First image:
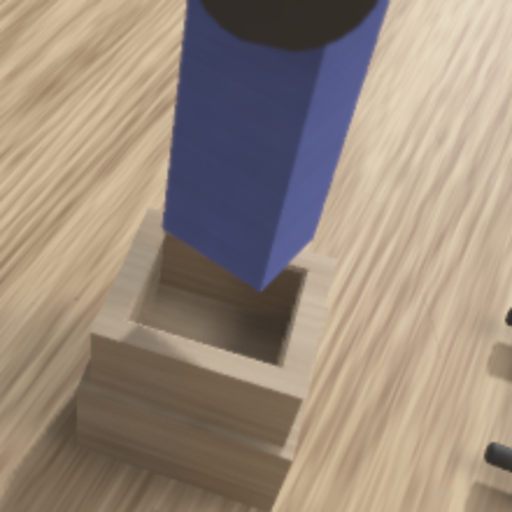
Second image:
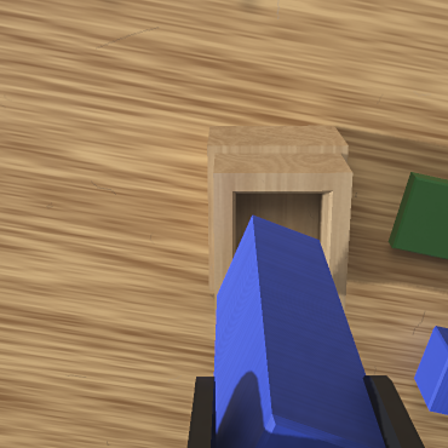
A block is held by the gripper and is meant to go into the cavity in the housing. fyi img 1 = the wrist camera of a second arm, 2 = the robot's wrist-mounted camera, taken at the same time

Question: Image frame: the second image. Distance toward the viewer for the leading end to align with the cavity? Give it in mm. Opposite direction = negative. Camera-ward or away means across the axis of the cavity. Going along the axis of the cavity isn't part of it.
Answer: -1.3

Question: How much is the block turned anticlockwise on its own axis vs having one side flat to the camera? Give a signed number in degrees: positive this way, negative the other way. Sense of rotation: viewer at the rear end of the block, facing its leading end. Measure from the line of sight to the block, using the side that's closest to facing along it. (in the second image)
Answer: -30

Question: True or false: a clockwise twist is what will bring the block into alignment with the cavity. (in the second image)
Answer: False

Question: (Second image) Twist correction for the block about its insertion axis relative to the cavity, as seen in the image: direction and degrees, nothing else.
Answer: counterclockwise 22°

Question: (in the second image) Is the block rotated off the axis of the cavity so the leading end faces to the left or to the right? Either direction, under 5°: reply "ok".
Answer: ok
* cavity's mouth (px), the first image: (218, 294)
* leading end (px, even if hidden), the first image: (236, 236)
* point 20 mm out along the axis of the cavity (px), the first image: (234, 218)
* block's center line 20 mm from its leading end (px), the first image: (255, 149)
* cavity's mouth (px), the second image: (281, 246)
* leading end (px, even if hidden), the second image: (267, 266)
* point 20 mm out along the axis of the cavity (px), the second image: (289, 286)
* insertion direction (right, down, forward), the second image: [-0.01, -0.28, 0.96]
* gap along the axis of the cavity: 11.7 mm
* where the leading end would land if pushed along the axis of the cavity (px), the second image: (264, 244)
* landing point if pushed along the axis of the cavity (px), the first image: (227, 278)
